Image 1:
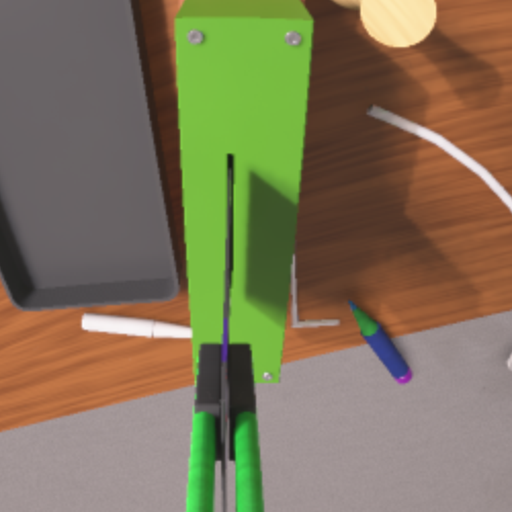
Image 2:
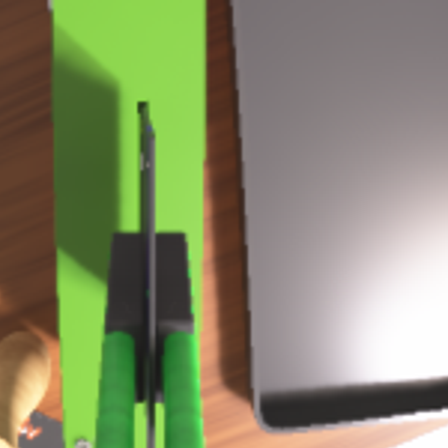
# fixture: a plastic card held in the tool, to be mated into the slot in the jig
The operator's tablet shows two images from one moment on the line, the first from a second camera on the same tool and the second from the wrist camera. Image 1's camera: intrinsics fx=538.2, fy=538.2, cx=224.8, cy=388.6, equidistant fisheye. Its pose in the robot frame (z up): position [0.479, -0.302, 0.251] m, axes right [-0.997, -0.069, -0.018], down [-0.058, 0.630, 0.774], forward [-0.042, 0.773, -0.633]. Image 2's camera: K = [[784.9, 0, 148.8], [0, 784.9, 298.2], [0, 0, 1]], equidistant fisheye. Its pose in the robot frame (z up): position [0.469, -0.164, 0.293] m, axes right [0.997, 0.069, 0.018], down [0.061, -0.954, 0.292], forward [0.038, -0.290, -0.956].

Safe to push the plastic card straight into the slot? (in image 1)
Yes. It's lined up and straight, so slide it straight in.
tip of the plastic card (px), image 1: (229,241)
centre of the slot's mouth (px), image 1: (230,227)
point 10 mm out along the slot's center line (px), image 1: (229,244)
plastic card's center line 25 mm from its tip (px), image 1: (228,291)
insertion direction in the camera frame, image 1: [0.02, -0.77, 0.63]
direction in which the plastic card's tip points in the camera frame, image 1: [0.02, -0.78, 0.63]
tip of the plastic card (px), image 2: (144,218)
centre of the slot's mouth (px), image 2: (142,210)
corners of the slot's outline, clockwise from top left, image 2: (138,102), (146,102), (146,313), (138,313)
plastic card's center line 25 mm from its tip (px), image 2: (145,240)
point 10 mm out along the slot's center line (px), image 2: (143,218)
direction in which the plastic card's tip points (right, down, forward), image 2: [-0.02, -0.29, 0.96]
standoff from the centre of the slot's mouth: 8.6 mm
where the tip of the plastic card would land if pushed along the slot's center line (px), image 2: (143,211)
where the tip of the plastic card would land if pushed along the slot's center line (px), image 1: (229,227)
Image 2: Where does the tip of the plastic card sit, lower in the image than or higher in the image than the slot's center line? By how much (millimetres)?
0.2 mm lower
